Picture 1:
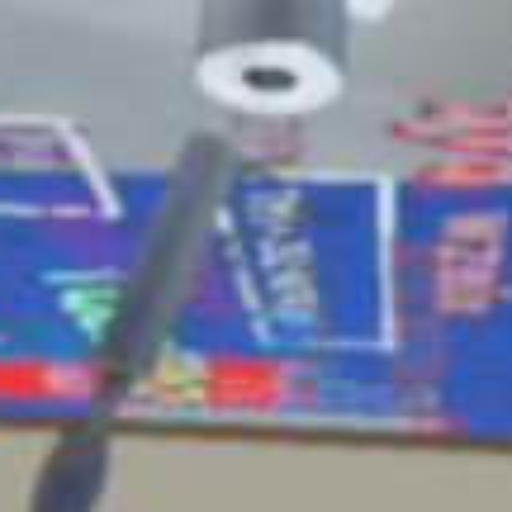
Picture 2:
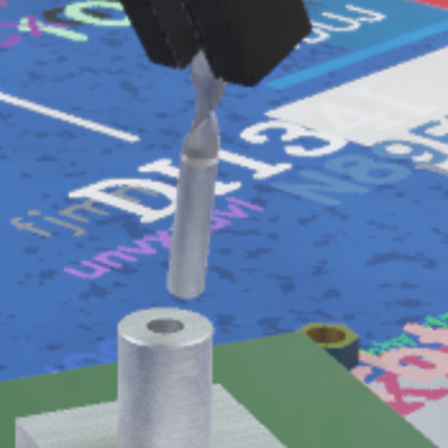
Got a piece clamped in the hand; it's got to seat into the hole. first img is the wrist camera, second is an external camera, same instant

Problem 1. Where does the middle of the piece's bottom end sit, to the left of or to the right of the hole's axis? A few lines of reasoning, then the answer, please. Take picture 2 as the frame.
Leading end at (185, 289), hole at (165, 325)
Gap along the axis ≈ 8.7 mm
Pushed straight in, it lands at (184, 335)
Its miss has a component of 19.5 px right
Scale that way ≈ 5.79 px/mm
Offset = 19.5 / 5.79 = 3.4 mm
Answer: right
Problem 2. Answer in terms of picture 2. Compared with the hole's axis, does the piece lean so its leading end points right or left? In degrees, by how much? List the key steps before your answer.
Leading end at (185, 289)
30 mm back along its center line: (200, 147)
If it were straight, that would be at (187, 122)
The difference has a component of 13.3 px right
At about 6.08 px/mm, that's 13.3 / 6.08 = 2.2 mm
Its back end leans asin(2.2 / 30) = 4° that way, so its leading end points left
Answer: left, 4°
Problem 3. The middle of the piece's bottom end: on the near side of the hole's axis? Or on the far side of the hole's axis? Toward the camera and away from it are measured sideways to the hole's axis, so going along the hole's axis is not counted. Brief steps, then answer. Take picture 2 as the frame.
Picture 2: leading end at (185, 289), hole at (165, 325)
Picture 1: leading end at (215, 146), hole at (269, 79)
Let g be the gap along the axis, d the offset away from picture 2's camera, and s the offset to the right in picture 2
s ≈ 3.4 mm
In picture 2 it looks 6.3 mm out along the axis: 0.92 g + 0.4 d = 6.3
In picture 1 it looks -5.3 mm across the axis (right is positive): 0.76 d - 0.65 s = -5.3
Solving: g = 8.6 mm, d = -4.1 mm
Answer: near side
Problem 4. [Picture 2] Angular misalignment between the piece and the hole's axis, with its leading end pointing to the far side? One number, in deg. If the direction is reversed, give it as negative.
16
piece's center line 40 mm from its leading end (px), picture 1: (72, 480)
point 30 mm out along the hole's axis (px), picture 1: (249, 338)
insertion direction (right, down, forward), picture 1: [0.07, -0.95, 0.32]
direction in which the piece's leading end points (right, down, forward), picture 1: [0.32, -0.84, 0.43]
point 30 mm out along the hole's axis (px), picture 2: (166, 162)
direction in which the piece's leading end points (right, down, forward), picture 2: [-0.08, 0.73, 0.68]
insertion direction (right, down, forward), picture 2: [-0.01, 0.90, 0.44]
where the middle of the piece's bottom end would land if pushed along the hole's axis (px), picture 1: (222, 75)
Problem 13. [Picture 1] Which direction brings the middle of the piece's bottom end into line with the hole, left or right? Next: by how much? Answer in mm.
right, 5.3 mm
